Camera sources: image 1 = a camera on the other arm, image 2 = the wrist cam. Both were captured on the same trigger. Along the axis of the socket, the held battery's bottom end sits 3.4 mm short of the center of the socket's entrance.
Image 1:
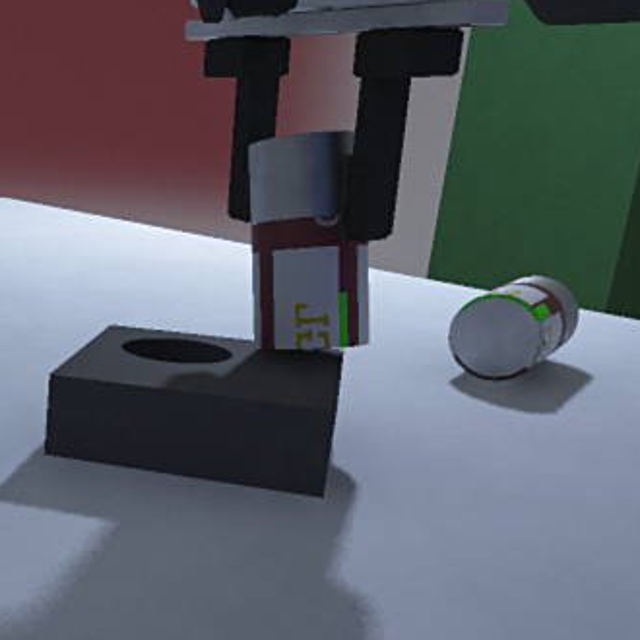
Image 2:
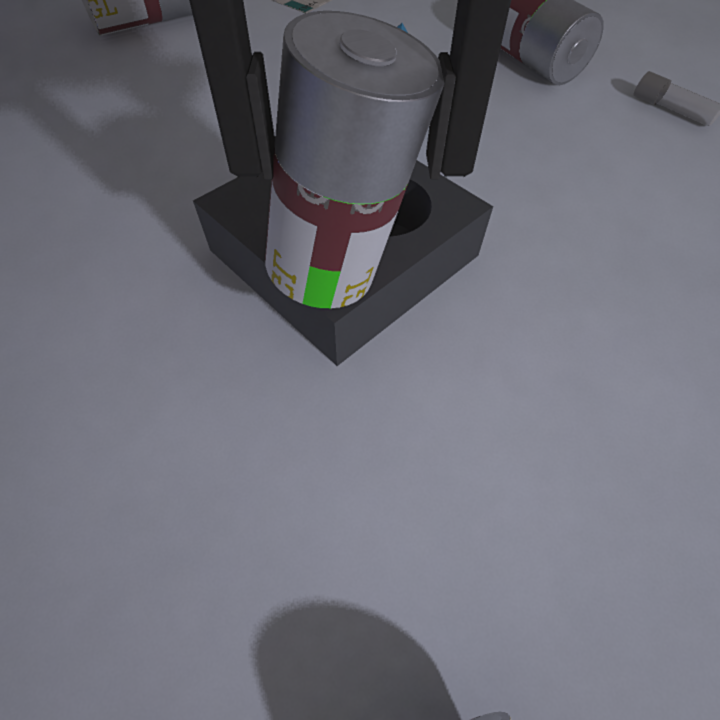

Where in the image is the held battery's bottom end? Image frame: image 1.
x=310, y=346

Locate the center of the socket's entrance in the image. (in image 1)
x=176, y=350

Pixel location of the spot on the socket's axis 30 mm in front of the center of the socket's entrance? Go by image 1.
x=186, y=252

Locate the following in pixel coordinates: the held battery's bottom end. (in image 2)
x=320, y=266

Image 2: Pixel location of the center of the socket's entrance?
x=383, y=203

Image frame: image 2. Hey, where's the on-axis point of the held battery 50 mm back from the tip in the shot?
x=355, y=105

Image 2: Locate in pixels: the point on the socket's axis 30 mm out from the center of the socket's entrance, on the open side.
x=389, y=119

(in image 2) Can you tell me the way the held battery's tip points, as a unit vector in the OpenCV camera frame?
[-0.22, 0.52, 0.82]

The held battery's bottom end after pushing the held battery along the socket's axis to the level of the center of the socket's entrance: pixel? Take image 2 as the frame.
x=320, y=274

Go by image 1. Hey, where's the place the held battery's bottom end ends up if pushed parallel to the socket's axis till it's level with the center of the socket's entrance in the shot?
x=309, y=358

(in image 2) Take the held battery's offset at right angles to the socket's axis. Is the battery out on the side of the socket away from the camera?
No

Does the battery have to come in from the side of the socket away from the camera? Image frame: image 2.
No

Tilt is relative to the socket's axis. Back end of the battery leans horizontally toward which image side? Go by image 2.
Right

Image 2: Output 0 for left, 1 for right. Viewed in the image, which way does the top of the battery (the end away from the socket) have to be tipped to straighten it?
0
